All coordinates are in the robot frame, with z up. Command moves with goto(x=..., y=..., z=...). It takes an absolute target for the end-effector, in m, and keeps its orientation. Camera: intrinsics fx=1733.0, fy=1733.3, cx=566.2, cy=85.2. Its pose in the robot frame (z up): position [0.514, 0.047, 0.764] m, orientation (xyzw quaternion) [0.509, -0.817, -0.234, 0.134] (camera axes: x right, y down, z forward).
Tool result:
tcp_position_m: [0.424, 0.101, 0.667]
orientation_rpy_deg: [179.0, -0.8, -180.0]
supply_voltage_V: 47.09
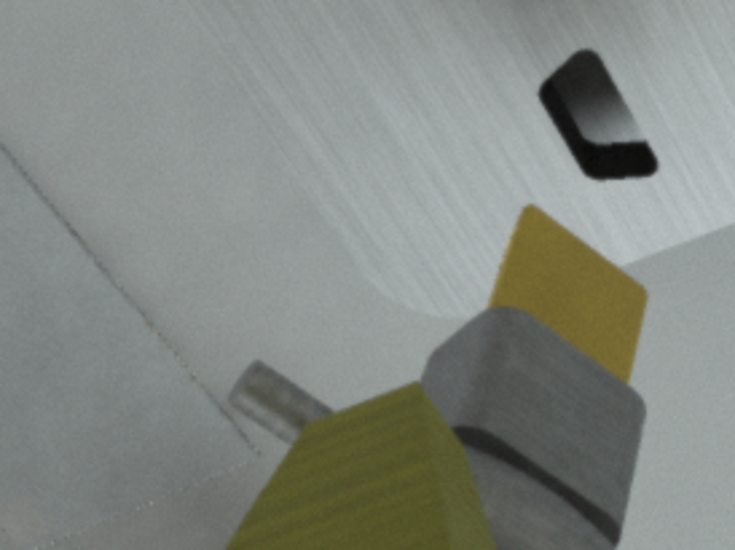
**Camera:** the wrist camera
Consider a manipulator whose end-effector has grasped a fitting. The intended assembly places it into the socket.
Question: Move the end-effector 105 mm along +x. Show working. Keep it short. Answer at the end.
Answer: Now at [0.424, 0.101, 0.667]
Move by [0.105, 0.000, 0.000]
x: 0.424 + 0.105 = 0.529
y: 0.101 + 0.000 = 0.101
z: 0.667 + 0.000 = 0.667
Answer: goto(x=0.529, y=0.101, z=0.667)
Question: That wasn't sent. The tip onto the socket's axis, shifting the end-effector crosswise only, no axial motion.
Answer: goto(x=0.426, y=0.098, z=0.667)
